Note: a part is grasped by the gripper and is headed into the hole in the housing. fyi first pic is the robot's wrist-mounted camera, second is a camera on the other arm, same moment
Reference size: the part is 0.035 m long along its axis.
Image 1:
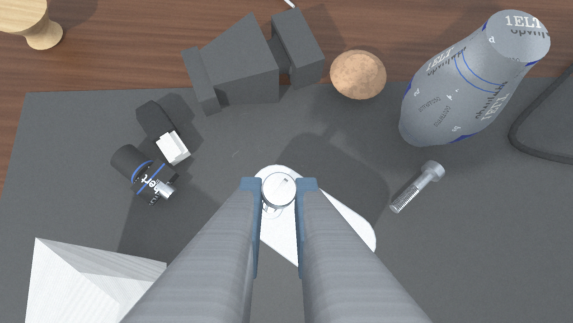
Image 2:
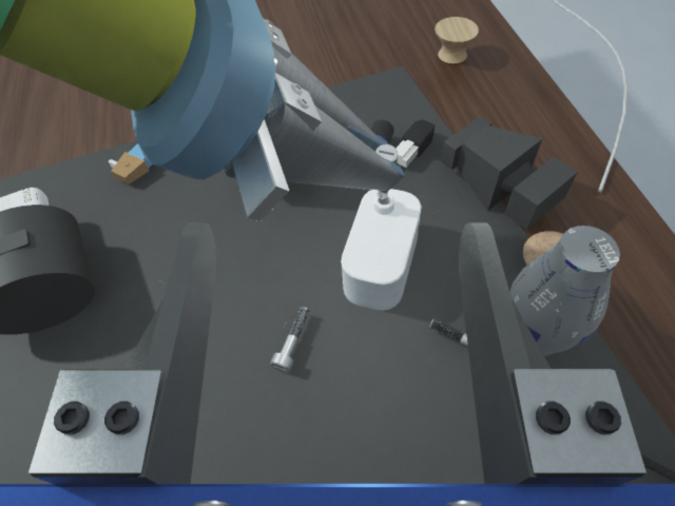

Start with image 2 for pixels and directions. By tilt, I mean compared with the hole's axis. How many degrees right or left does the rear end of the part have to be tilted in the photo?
2° left.
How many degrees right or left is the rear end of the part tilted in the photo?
2° right.
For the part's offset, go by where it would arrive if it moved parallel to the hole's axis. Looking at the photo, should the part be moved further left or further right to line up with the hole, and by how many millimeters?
Further right, 1 mm
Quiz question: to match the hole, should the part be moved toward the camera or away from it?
Away from it
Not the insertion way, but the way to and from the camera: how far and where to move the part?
1 mm farther from the camera
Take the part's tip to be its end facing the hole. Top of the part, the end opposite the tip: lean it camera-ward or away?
Away
